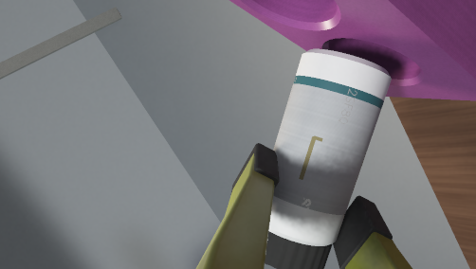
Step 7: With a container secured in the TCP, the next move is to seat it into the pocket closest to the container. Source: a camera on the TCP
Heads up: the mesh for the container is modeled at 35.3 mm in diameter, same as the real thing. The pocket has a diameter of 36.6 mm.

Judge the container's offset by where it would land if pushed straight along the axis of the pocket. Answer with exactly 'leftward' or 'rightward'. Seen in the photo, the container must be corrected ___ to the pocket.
rightward

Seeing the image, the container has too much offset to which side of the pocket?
The left

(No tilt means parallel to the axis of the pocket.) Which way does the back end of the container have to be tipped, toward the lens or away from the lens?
Toward the lens

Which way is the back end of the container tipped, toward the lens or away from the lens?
Away from the lens

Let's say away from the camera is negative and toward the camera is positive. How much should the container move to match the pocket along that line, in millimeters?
-3.4 mm

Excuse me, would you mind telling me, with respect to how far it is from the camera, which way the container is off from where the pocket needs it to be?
Too near the camera

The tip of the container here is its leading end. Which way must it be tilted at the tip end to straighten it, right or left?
right
